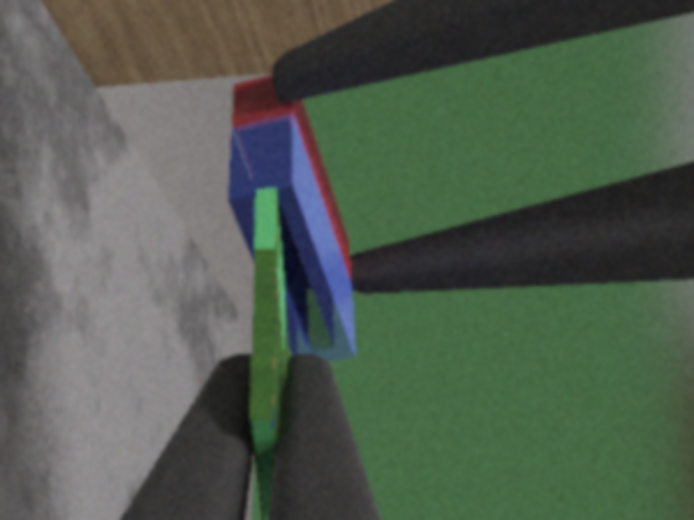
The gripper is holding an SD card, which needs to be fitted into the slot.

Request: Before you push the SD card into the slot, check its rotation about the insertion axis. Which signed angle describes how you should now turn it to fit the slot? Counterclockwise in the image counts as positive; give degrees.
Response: +13°

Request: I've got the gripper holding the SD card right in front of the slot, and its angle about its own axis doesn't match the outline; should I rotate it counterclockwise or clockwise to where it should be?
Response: Rotate it 13° counterclockwise.

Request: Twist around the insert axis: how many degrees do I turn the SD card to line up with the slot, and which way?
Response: 13°, counterclockwise

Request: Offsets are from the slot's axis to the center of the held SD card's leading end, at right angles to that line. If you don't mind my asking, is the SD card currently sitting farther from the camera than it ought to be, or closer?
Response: closer

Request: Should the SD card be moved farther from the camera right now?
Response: Yes

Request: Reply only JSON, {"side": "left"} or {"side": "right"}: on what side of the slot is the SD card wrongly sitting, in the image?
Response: {"side": "left"}

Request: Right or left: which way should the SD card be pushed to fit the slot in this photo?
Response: It should be pushed to the right.
